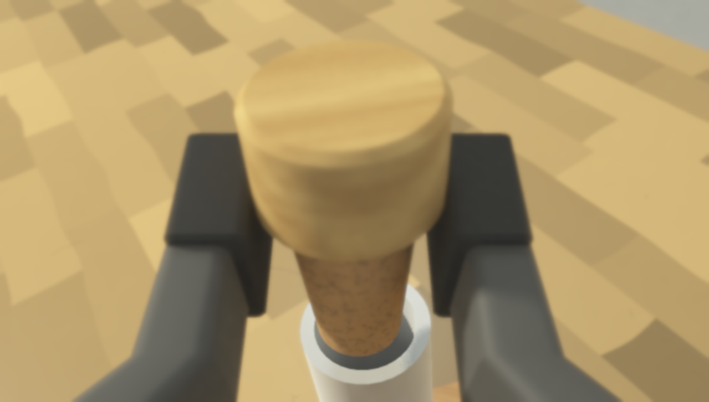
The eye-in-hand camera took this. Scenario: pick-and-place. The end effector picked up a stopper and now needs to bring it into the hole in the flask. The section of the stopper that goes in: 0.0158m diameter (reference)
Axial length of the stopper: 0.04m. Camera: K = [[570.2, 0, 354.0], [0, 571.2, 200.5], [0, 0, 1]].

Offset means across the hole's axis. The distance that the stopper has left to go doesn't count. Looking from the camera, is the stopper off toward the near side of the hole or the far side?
Near side
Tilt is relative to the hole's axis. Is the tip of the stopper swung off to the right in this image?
No.
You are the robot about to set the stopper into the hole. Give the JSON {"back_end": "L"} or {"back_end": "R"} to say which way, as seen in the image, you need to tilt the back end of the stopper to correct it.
{"back_end": "L"}
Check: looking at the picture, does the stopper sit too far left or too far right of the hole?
Too far left
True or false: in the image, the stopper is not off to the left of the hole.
False
